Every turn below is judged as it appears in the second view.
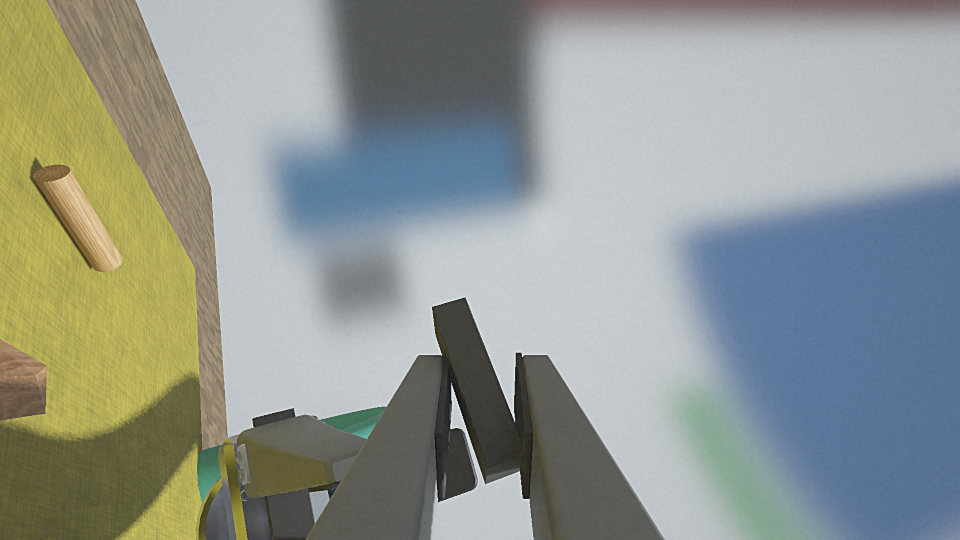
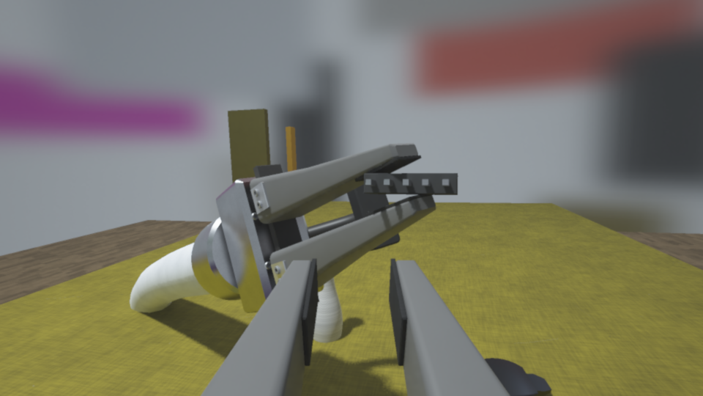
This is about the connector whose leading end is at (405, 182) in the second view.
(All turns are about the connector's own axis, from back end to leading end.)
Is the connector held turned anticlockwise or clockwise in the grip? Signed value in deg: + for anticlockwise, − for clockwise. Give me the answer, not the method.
-19.5

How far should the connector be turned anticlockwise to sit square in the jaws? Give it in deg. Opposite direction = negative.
19.5
